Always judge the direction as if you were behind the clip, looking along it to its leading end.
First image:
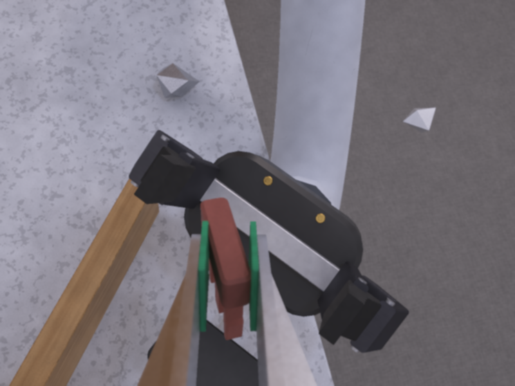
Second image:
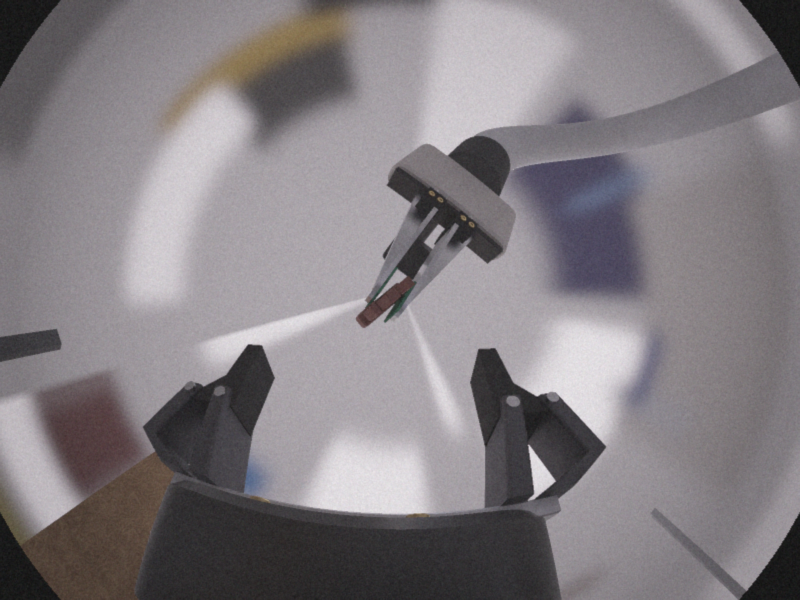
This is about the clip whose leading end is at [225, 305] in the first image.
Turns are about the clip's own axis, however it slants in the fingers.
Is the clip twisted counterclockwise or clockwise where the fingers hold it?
counterclockwise
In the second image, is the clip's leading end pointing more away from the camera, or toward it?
toward
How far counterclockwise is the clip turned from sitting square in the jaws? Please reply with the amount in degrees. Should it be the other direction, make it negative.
14
